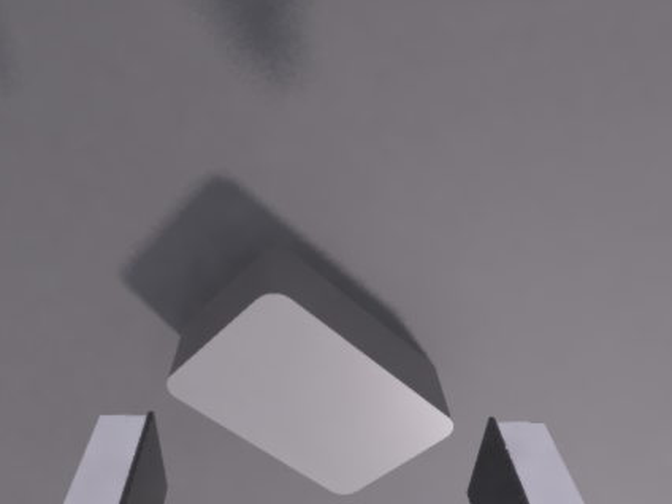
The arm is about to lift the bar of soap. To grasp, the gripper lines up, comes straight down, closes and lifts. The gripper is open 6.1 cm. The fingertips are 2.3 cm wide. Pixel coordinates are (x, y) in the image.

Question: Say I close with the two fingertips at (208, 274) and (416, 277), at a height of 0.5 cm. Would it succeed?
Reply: No.
